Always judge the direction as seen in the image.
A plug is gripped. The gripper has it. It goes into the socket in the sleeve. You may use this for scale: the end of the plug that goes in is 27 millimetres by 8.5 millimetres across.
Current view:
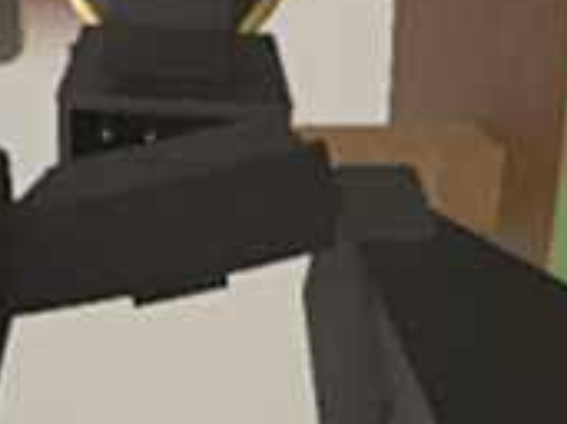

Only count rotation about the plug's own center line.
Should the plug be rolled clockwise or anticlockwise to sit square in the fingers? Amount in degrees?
17° clockwise
